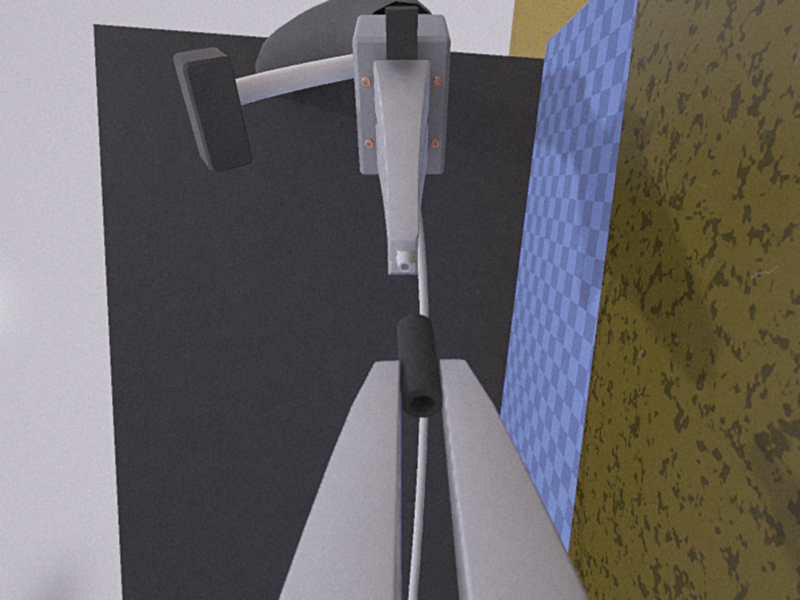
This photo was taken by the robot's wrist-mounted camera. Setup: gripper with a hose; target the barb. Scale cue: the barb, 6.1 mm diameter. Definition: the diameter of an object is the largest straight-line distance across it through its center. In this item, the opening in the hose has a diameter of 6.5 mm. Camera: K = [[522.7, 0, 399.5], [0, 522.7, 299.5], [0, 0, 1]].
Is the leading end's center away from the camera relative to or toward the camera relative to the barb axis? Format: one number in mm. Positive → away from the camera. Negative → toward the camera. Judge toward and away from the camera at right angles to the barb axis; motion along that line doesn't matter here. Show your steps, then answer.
Leading end at (414, 327), barb at (405, 266)
Gap along the axis ≈ 29.3 mm
Pushed straight on, it lands at (413, 267)
Its miss has a component of 0.4 px away from the camera
Scale that way ≈ 2.21 px/mm
Offset = 0.4 / 2.21 = 0.2 mm
So: +0.2

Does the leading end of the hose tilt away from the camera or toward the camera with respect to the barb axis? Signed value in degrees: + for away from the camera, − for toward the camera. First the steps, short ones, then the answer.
If it were straight, the hose would be seen about 46° from end-on
It's seen about 40° from end-on
Its back end leans 46 - 40 = 6° toward the camera, so its leading end points away from the camera
So: +6

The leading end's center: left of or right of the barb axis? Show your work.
Leading end at (414, 327), barb at (405, 266)
Gap along the axis ≈ 29.3 mm
Pushed straight on, it lands at (413, 267)
Its miss has a component of 7.9 px right
Scale that way ≈ 2.85 px/mm
Offset = 7.9 / 2.85 = 2.8 mm
So: right

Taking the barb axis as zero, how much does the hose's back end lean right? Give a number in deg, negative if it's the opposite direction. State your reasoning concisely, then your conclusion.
Leading end at (414, 327)
30 mm back along its center line: (422, 399)
If it were straight, that would be at (417, 407)
The difference has a component of 4.9 px right
At about 3.76 px/mm, that's 4.9 / 3.76 = 1.3 mm
Its back end leans asin(1.3 / 30) = 2° that way, so its leading end points left
So: +2
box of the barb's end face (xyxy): [398, 261, 411, 272]
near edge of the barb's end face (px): (405, 261)
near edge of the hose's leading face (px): (414, 313)
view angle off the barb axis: 39°
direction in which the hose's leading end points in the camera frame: [-0.04, -0.59, 0.80]
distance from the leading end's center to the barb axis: 2.8 mm
